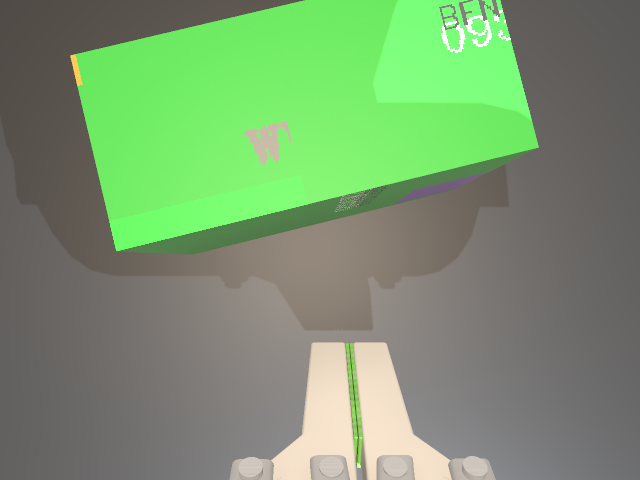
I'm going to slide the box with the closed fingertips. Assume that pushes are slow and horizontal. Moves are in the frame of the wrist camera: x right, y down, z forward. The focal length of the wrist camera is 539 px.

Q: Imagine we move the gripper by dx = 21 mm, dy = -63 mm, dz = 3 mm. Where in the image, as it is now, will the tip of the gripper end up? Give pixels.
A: (428, 115)

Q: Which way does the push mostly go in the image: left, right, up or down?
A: up

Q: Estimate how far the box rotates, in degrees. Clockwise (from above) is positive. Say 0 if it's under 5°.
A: -32
